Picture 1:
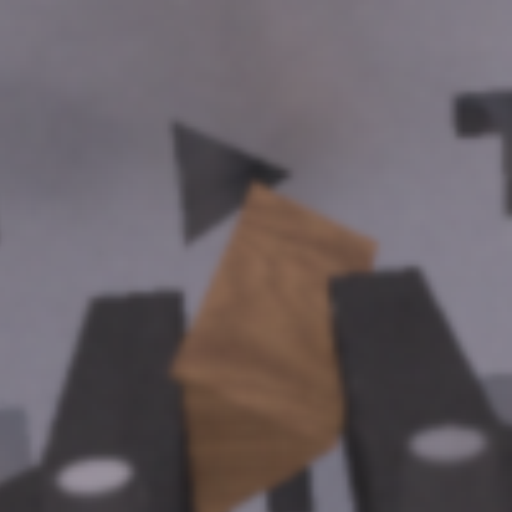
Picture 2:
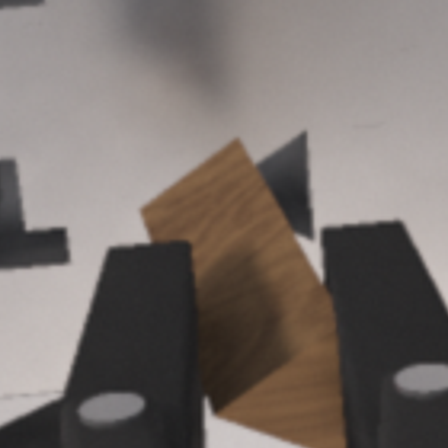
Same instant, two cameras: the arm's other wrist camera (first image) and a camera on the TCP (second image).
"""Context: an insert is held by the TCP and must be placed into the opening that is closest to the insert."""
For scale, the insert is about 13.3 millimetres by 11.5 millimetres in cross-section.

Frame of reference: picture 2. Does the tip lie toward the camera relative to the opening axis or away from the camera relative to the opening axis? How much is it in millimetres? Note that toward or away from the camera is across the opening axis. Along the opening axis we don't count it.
toward, 3.7 mm
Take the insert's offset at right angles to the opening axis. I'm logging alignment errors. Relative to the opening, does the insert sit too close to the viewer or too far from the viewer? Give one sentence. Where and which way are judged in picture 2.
It sits too close to the viewer.
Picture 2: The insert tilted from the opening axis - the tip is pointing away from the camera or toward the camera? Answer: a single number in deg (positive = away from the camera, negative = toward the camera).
-1
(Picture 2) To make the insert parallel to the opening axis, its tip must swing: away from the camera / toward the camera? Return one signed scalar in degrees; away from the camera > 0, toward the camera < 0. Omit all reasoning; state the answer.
1
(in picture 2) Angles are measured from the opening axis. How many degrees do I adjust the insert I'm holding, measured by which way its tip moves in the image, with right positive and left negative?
8°
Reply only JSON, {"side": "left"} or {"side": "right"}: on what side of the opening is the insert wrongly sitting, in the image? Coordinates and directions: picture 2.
{"side": "left"}
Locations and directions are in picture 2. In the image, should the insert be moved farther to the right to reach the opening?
Yes
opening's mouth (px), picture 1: [216, 180]
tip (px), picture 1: [299, 246]
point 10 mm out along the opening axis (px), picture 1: [217, 208]
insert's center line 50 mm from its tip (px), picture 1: [235, 442]
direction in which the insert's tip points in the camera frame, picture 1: [0.11, -0.32, 0.94]
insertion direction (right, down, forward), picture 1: [-0.03, -0.33, 0.94]
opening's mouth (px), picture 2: [276, 190]
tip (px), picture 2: [208, 199]
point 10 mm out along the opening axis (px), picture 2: [280, 218]
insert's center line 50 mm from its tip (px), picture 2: [299, 392]
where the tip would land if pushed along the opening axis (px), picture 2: [208, 164]
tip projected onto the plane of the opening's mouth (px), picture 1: [293, 209]
